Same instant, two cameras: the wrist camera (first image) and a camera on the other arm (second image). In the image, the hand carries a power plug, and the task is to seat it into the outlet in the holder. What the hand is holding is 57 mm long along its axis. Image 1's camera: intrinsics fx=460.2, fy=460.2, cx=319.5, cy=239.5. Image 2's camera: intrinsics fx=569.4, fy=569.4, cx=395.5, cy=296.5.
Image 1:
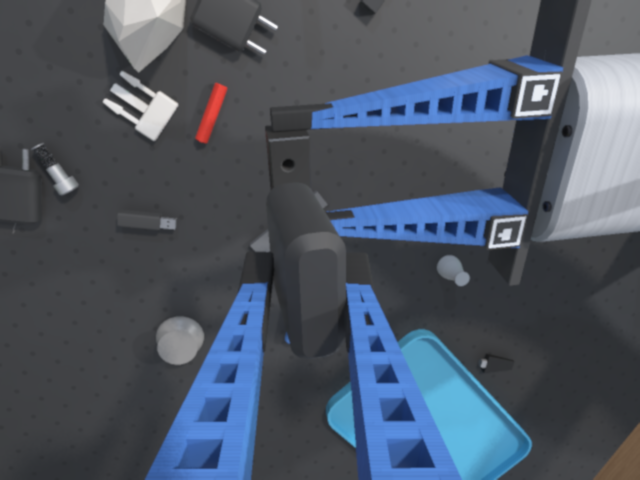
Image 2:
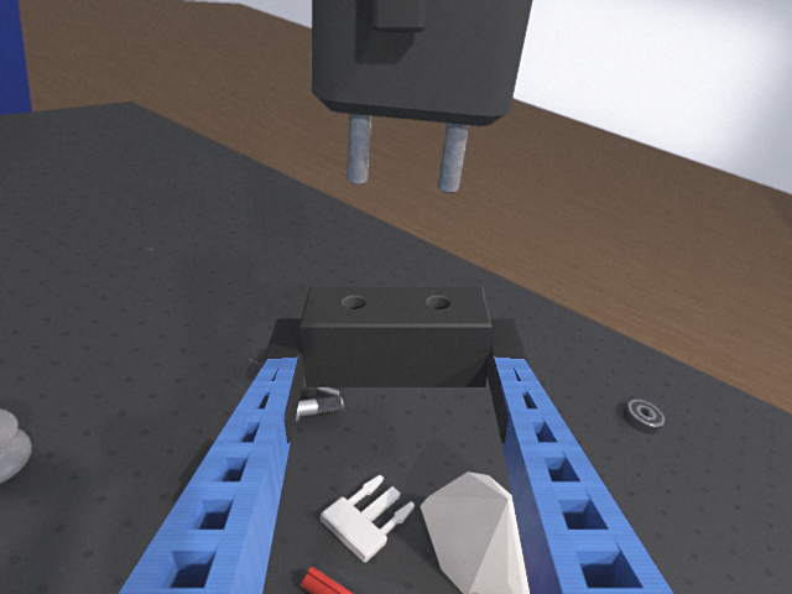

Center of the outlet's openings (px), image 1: [289, 187]
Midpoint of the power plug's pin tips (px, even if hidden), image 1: [283, 216]
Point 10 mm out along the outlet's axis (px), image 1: [292, 198]
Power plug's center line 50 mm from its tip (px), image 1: [313, 291]
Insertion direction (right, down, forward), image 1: [-0.18, -0.52, 0.84]
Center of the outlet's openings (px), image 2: [396, 301]
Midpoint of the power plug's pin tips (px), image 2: [402, 185]
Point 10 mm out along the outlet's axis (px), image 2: [396, 263]
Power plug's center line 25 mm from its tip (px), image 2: [415, 59]
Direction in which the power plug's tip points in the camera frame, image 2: [-0.09, 0.81, 0.58]
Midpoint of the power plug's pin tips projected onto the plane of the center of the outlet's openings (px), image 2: [401, 289]
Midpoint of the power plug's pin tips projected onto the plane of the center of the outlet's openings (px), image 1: [276, 185]
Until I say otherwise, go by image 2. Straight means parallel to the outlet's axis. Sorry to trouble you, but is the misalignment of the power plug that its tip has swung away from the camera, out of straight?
Yes
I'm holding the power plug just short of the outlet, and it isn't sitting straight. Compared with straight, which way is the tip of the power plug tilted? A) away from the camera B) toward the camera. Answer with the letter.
A
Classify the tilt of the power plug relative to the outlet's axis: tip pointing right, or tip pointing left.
Left
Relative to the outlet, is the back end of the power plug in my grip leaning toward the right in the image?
Yes
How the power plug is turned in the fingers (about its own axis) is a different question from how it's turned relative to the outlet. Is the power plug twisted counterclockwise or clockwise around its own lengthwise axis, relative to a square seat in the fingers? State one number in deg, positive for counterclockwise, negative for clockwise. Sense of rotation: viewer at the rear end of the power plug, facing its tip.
+3
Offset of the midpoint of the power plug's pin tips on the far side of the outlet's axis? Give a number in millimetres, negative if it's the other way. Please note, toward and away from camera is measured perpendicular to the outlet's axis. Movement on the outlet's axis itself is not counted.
+5.2
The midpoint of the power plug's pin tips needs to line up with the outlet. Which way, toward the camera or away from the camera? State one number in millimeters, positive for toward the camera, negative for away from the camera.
+5.2
